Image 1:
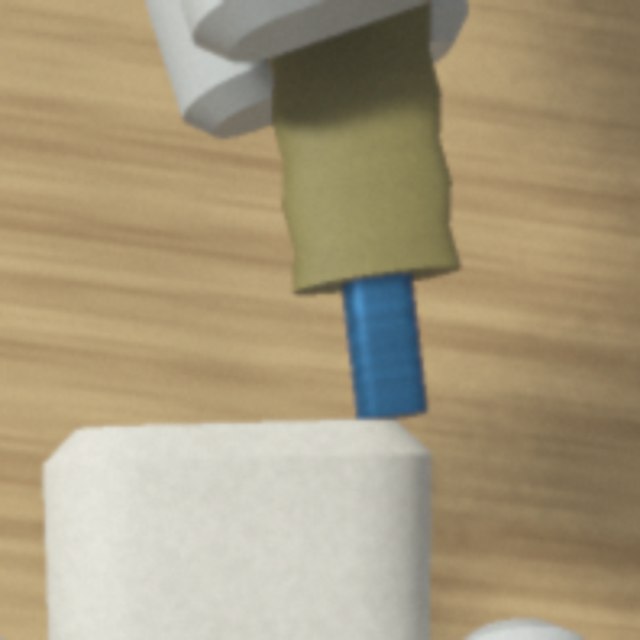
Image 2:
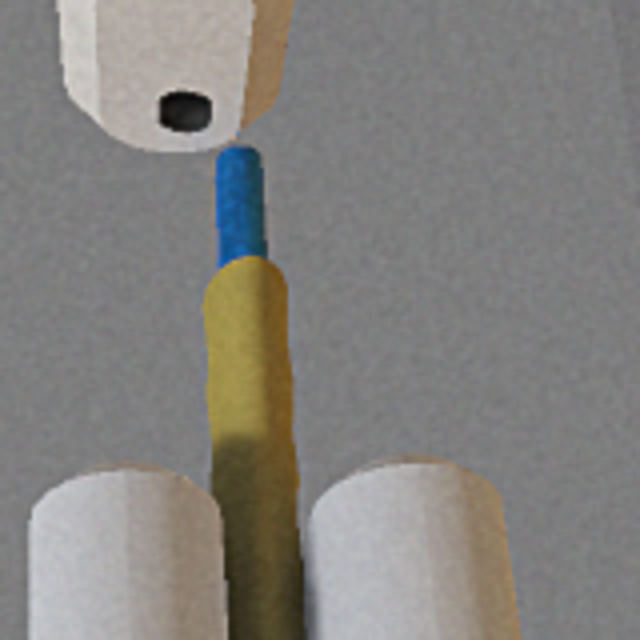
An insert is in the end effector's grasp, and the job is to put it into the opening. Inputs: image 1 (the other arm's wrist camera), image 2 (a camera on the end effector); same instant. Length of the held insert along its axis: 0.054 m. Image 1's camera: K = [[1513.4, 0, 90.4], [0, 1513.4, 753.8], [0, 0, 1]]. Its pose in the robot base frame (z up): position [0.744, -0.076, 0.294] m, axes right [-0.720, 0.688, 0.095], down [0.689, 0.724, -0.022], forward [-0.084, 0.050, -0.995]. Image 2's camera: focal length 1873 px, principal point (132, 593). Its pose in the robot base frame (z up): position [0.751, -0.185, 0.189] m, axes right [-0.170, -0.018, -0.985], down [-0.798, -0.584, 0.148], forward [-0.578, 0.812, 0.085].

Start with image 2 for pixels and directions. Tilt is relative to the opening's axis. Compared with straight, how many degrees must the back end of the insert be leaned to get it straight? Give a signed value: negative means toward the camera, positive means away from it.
+6°
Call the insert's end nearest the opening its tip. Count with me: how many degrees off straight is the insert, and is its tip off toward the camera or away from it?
6 degrees, away from the camera.
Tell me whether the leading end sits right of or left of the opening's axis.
Right
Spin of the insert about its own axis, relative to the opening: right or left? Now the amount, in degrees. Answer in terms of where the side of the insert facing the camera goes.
0 degrees
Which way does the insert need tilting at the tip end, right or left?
Right
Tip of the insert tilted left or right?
Left
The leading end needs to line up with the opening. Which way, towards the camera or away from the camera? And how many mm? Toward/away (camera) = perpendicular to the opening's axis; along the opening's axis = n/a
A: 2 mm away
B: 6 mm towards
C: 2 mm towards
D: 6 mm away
B
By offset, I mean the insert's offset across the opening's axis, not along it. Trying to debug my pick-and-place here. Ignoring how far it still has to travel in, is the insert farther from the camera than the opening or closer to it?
Farther
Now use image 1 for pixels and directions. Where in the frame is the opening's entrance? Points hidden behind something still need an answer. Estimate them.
(314, 424)
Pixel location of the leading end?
(392, 417)
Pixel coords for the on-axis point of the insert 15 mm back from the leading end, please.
(367, 205)
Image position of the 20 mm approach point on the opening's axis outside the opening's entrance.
(314, 120)
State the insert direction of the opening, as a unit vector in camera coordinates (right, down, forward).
[0.03, 0.99, 0.17]
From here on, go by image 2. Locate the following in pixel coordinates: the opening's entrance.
(184, 112)
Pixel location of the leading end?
(238, 166)
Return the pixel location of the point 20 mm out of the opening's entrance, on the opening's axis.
(166, 429)
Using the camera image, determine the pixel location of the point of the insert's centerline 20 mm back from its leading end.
(253, 457)
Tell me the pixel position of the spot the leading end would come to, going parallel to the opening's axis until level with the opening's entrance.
(238, 159)
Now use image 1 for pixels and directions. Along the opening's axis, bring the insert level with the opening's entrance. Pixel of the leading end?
(392, 424)
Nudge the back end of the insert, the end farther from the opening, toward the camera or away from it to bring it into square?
Toward the camera
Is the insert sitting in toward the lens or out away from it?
out
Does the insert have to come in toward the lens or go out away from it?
in
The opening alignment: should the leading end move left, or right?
Left
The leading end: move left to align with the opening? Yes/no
Yes
